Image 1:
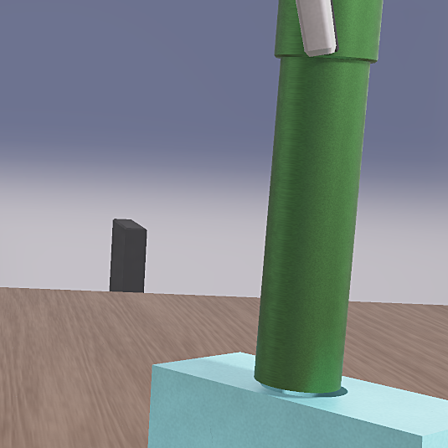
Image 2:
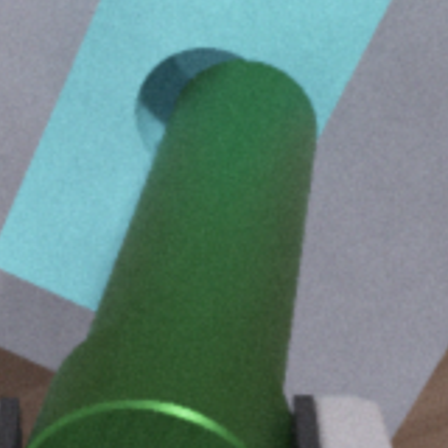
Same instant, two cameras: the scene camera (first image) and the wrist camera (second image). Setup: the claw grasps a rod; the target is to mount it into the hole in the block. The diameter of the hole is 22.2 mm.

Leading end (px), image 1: (297, 381)
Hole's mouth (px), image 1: (303, 387)
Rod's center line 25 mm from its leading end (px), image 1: (305, 285)
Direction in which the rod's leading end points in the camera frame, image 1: [-0.06, 0.99, 0.09]
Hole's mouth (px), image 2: (207, 117)
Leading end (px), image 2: (243, 129)
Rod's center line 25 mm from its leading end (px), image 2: (226, 197)
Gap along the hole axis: 2.4 mm
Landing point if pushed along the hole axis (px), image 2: (245, 122)
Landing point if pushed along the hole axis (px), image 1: (296, 390)
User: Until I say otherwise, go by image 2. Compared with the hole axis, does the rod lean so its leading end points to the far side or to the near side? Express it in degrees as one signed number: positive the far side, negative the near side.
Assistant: 2
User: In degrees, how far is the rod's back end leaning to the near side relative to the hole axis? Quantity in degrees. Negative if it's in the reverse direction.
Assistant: 2
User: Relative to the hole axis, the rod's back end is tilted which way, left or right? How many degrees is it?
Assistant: Right, 1°
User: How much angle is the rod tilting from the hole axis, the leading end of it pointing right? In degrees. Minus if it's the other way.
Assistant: -1
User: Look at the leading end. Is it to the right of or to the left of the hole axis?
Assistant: Right
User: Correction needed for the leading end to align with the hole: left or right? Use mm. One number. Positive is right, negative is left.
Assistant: -5.6
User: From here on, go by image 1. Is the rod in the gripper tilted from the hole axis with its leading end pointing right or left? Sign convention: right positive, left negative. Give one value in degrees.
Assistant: -1
